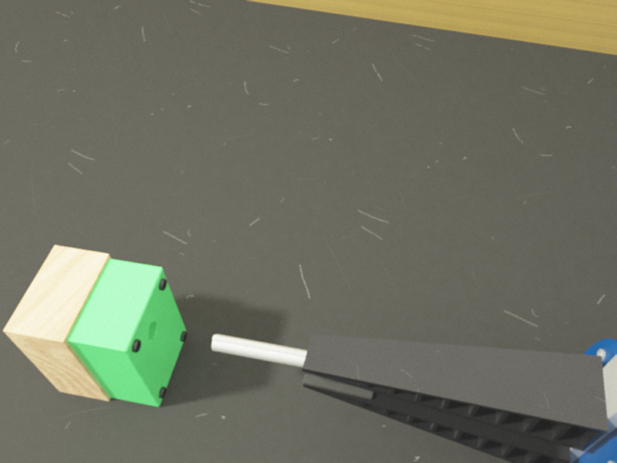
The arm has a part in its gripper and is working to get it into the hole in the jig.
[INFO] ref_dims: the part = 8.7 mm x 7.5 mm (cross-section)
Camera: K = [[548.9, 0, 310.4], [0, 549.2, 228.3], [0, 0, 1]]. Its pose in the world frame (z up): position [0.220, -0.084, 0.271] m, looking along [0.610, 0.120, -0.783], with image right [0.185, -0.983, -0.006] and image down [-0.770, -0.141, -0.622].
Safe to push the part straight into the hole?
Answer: Yes. It's lined up and straight, so push it straight in.

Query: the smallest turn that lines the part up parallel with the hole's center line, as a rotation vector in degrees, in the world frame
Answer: [0, 0, 0]

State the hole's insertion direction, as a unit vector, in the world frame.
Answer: [0.01, 1.00, 0.00]

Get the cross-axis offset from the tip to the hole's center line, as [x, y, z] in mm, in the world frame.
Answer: [0.0, 0.0, 0.0]
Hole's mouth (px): (152, 331)
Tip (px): (214, 342)
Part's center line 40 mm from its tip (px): (301, 358)
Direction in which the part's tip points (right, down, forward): [-0.98, -0.15, 0.13]
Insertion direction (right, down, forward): [-0.98, -0.15, 0.12]
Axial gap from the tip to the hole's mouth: 29.3 mm
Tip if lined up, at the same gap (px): (214, 342)
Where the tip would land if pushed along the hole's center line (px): (152, 331)
